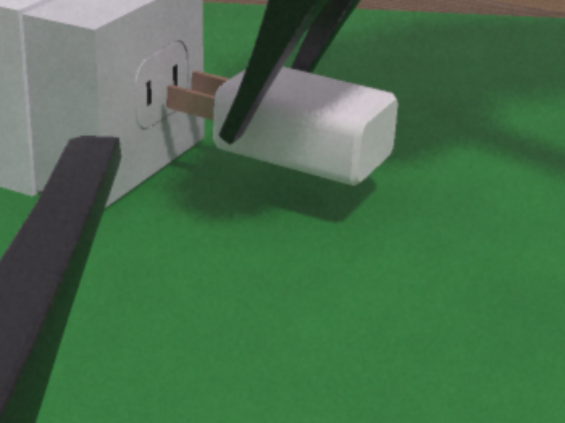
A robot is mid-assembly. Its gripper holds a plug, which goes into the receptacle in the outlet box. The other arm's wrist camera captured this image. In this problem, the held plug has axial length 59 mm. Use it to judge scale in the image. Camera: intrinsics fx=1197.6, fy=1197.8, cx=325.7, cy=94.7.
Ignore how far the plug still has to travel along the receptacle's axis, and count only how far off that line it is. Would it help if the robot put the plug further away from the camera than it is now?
No

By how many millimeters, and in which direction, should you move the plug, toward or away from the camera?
4.5 mm toward the camera

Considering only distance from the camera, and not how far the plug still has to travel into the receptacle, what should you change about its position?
Move it closer to the camera

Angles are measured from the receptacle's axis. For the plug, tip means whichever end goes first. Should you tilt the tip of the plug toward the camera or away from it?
away

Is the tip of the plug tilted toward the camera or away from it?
toward
